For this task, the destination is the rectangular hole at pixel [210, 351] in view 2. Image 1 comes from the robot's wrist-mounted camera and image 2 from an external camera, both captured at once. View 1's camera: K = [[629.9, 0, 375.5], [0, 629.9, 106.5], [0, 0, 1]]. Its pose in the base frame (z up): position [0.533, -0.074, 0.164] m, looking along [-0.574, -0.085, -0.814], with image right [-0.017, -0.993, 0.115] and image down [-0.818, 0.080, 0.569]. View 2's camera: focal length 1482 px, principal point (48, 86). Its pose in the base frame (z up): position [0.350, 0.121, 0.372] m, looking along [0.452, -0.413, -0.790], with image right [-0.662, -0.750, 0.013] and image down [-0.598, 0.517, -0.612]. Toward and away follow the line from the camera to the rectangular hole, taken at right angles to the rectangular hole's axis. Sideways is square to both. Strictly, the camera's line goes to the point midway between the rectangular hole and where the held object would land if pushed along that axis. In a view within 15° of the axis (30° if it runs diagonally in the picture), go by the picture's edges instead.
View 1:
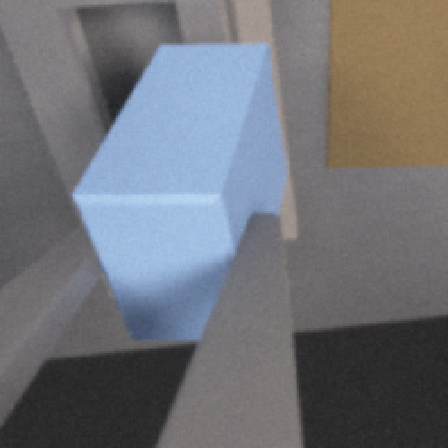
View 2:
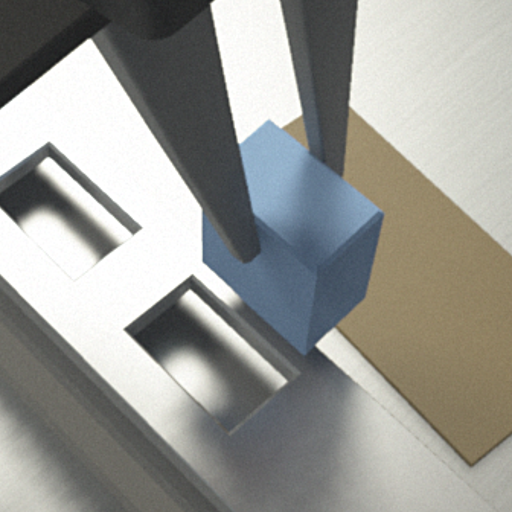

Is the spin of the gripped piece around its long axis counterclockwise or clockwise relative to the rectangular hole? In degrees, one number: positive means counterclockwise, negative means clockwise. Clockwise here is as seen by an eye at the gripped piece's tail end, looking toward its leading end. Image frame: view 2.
0
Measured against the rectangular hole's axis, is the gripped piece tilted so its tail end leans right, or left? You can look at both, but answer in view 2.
left
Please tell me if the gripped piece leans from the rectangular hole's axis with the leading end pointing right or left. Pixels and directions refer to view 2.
right
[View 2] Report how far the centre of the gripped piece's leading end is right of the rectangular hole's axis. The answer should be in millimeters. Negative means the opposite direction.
13.3
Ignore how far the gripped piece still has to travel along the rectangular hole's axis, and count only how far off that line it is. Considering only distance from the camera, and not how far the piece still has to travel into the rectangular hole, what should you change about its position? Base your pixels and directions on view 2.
Move it closer to the camera
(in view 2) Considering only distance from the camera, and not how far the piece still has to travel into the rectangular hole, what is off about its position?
It is too far from the camera
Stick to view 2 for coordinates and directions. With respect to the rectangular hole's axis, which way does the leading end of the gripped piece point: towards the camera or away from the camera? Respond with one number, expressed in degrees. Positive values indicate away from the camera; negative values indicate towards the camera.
6
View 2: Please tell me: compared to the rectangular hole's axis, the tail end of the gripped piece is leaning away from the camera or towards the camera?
towards
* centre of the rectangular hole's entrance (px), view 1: (138, 78)
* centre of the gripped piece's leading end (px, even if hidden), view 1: (229, 110)
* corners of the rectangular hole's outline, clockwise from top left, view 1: (63, 11), (174, 4), (203, 136), (107, 144)
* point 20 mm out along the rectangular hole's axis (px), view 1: (120, 129)
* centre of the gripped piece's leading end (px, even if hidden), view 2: (282, 281)
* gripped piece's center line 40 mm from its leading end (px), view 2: (290, 206)
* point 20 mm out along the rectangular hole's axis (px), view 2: (218, 312)
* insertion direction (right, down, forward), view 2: [-0.01, 0.61, 0.79]
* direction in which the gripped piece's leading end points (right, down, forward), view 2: [0.08, 0.54, 0.84]
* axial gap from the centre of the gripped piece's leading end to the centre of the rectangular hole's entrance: 13.2 mm
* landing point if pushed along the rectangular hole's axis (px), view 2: (275, 307)
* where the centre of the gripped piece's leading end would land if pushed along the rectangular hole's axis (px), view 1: (233, 79)
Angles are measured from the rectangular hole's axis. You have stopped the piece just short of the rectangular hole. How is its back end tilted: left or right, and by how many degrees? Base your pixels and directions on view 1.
Left, 7°
